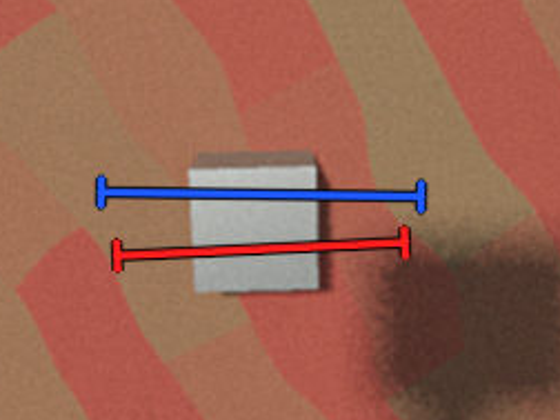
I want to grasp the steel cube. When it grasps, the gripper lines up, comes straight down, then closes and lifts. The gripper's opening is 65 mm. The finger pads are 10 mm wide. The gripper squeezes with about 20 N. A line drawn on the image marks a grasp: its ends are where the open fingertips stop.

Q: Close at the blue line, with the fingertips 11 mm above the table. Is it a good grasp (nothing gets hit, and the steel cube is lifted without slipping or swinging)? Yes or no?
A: Yes
